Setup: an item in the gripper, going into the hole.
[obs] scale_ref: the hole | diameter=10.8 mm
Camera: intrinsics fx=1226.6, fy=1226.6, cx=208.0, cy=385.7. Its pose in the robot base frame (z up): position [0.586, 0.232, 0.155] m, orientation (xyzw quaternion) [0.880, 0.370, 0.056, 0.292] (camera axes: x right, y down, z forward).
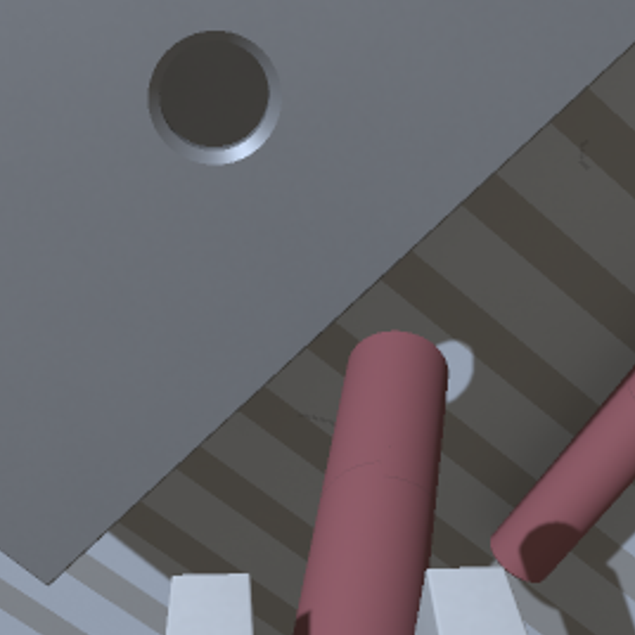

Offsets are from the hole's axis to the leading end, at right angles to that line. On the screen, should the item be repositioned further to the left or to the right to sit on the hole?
It should be repositioned further to the left.
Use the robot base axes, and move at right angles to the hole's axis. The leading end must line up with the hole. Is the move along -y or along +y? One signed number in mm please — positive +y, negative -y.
6.1
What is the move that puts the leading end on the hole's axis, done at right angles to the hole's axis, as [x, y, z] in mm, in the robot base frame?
[-32.5, 6.1, -1.2]
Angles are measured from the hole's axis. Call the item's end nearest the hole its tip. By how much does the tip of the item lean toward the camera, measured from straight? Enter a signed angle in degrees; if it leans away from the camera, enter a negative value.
9.5°
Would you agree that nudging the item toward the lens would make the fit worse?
No
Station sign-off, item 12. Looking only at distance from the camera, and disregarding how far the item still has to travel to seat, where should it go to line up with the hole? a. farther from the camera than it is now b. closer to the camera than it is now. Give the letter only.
b
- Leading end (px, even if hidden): (398, 367)
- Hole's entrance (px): (214, 99)
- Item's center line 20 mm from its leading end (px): (378, 500)
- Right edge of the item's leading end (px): (441, 362)
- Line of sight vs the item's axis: 38.3°
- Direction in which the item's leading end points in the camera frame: [0.21, -0.62, 0.75]
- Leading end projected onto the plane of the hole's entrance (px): (392, 351)
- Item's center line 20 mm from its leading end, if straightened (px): (433, 461)
